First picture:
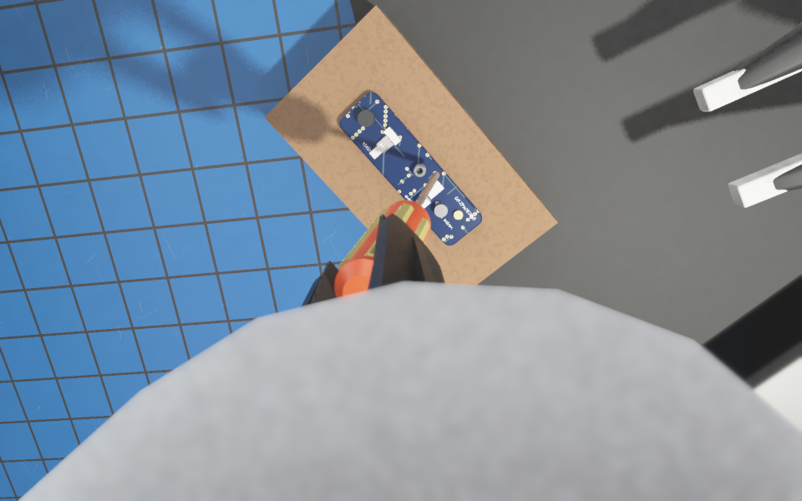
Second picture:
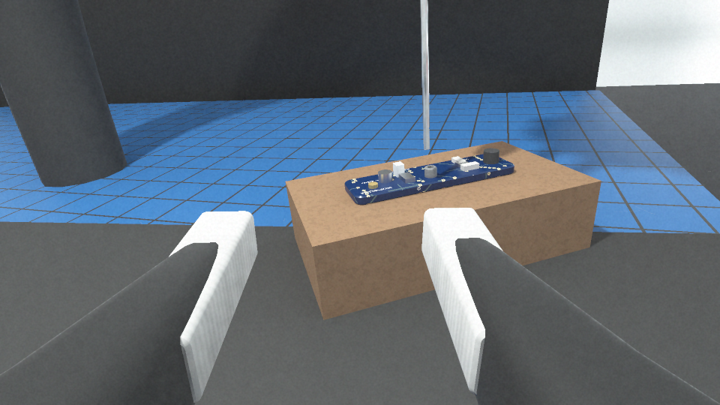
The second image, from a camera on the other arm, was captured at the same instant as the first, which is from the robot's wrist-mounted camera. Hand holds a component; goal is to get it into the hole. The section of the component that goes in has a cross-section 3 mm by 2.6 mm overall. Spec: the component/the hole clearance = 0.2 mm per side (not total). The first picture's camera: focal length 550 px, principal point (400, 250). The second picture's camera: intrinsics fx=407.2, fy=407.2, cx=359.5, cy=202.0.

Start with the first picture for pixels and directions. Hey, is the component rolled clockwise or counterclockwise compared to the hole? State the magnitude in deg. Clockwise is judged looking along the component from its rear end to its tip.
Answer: Hard to tell from this view: somewhere between 22° clockwise and 15° counterclockwise. I'd look again from closer, or from another side.
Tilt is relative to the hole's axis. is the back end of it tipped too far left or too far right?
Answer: left
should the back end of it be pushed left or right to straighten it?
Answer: right
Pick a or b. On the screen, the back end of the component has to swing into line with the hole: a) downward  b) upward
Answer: b
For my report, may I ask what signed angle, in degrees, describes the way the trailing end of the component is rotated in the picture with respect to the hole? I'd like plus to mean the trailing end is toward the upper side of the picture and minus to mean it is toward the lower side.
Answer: -2°
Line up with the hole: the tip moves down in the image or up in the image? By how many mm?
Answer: down, 0.7 mm
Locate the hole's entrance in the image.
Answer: (419, 171)
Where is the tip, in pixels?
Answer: (436, 174)
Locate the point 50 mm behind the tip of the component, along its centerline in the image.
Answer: (419, 203)
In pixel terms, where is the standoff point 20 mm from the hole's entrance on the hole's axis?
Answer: (417, 179)
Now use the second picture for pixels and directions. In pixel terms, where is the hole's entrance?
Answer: (430, 166)
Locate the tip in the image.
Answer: (426, 149)
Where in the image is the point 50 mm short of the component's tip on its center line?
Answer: (424, 30)
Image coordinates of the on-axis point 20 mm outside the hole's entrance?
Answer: (429, 126)
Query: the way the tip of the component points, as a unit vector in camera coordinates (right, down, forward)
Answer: [0.07, 0.95, 0.31]
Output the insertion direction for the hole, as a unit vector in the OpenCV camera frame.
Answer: [0.08, 0.91, 0.41]
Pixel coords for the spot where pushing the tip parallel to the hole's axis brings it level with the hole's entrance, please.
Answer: (427, 173)
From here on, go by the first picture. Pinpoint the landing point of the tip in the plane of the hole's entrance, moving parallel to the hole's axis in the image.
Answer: (436, 169)
